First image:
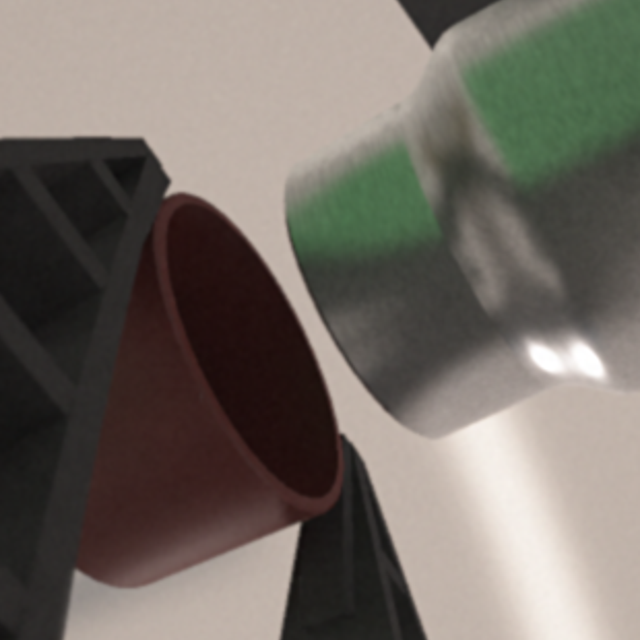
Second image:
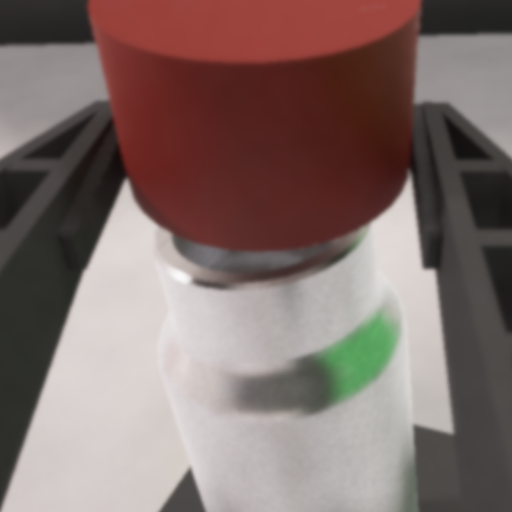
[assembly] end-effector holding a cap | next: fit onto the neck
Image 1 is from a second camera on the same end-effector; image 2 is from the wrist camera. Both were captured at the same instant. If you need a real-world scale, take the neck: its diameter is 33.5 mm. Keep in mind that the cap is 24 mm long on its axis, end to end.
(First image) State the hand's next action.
Tilt the cap's back end 3° toward the bottom of the picture and 7° further from the camera, pivoting on its leading end. Move the cap 1 mm toward the bottom of the picture and 6 mm further from the camera. Then push it straight on.
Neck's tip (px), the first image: [372, 299]
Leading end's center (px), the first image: [260, 347]
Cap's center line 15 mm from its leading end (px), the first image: [147, 403]
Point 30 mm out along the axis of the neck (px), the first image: [165, 412]
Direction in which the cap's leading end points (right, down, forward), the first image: [0.88, -0.38, -0.27]
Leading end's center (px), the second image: [272, 163]
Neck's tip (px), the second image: [262, 217]
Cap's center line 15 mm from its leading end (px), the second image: [264, 62]
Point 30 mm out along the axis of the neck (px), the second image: [225, 21]
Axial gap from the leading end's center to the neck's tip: 12 mm
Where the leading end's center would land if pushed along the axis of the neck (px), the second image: [284, 233]
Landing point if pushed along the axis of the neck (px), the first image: [350, 297]
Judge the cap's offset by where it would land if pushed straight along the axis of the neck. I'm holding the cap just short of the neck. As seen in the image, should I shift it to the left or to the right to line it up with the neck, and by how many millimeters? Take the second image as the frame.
To the left, 3 mm
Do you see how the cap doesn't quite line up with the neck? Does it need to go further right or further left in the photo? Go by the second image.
It needs to go further left.
